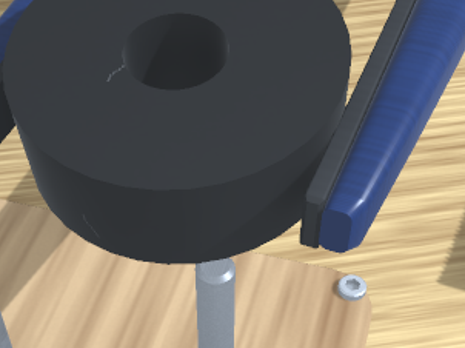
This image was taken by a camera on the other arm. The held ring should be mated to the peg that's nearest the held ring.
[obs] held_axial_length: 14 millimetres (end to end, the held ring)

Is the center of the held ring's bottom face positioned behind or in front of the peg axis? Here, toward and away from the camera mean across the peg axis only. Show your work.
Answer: Lower end at (184, 134), peg at (215, 265)
Gap along the axis ≈ 30.2 mm
Pushed straight on, it lands at (190, 283)
Its miss has a component of 17.4 px toward the viewer
Scale that way ≈ 5.03 px/mm
Offset = 17.4 / 5.03 = 3.5 mm
=> in front

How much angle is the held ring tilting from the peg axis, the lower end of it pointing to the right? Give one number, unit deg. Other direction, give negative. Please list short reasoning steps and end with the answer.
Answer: Lower end at (184, 134)
10 mm back along its center line: (178, 78)
If it were straight, that would be at (181, 70)
The difference has a component of 2.8 px to the left
At about 8.56 px/mm, that's 2.8 / 8.56 = 0.3 mm
Its back end leans asin(0.3 / 10) = 2° that way, so its lower end points to the right
=> 2

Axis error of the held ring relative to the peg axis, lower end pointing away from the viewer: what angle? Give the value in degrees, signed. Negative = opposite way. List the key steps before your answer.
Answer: If it were straight, the held ring would be seen about 48° from end-on
It's seen about 41° from end-on
Its back end leans 48 - 41 = 7° toward the viewer, so its lower end points away from the viewer
=> 7
